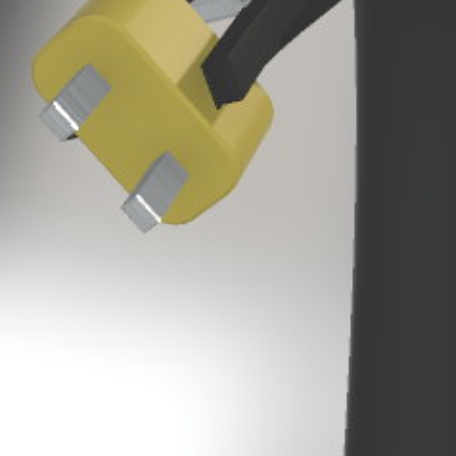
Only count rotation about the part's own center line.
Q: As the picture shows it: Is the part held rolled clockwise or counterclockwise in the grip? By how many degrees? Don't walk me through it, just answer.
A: counterclockwise, 22.7°
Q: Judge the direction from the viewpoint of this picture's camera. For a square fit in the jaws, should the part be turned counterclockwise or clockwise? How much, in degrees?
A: clockwise, 22.7°
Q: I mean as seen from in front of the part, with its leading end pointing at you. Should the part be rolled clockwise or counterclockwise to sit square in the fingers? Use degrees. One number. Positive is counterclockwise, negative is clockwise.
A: -22.7
